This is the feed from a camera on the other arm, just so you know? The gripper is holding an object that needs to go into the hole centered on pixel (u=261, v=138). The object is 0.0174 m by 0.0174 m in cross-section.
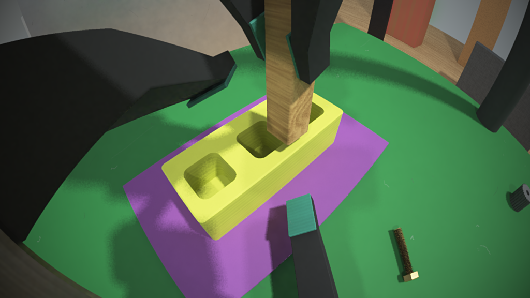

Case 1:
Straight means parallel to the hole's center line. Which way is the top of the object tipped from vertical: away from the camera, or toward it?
away

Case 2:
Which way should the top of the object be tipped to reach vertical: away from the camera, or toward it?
toward

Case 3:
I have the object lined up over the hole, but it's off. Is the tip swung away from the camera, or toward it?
Toward the camera.

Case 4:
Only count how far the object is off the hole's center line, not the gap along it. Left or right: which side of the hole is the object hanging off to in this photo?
right
